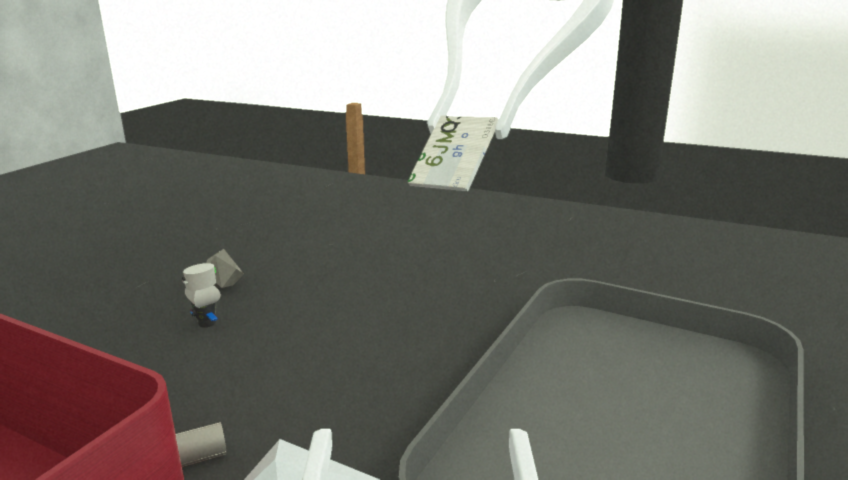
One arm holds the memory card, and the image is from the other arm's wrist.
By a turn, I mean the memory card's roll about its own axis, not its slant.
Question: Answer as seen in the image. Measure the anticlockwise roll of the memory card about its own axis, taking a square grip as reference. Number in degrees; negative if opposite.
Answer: 7
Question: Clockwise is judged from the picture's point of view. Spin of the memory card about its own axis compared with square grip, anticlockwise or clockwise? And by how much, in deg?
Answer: 7° anticlockwise
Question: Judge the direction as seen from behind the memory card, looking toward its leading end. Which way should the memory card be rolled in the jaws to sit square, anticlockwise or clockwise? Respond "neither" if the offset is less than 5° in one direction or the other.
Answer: Anticlockwise
